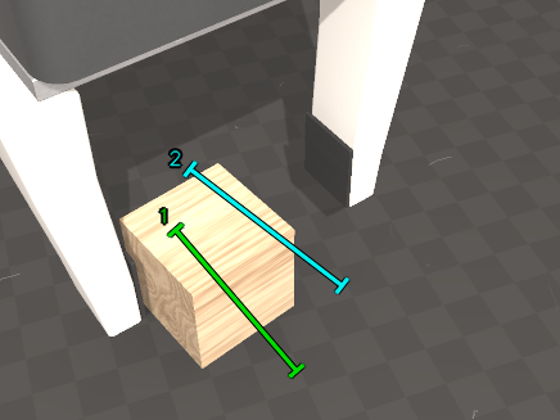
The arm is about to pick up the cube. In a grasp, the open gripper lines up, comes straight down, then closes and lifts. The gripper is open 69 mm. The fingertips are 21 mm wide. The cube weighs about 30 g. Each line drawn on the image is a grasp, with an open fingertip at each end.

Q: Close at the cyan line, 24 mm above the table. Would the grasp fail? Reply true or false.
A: false
